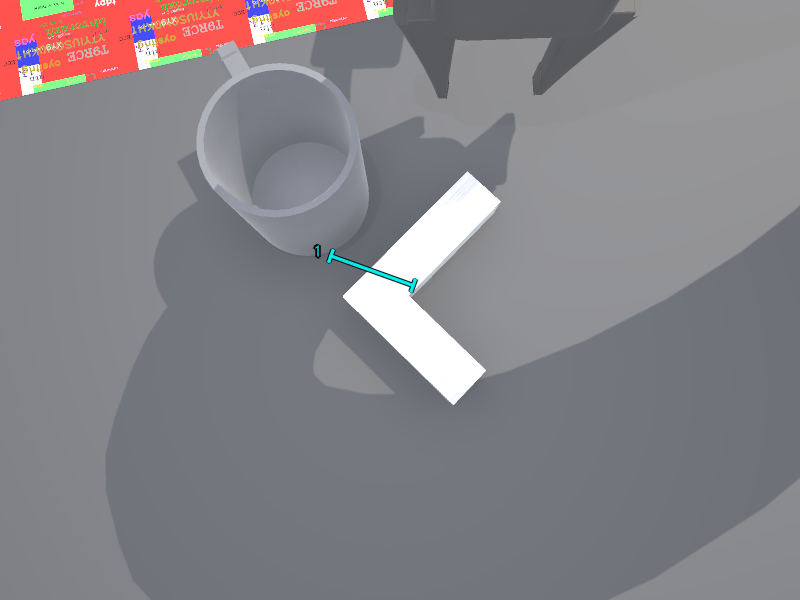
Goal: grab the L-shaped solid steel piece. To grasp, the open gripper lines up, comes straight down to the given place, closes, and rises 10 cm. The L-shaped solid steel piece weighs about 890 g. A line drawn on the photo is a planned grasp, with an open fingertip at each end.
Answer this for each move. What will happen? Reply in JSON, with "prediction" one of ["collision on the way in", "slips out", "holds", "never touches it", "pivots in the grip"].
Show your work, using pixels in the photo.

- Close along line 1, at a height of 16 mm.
Open fingertips: (330, 255) and (413, 285)
Way in: a finger hits the mug at (305, 210).
Answer: {"prediction": "collision on the way in"}
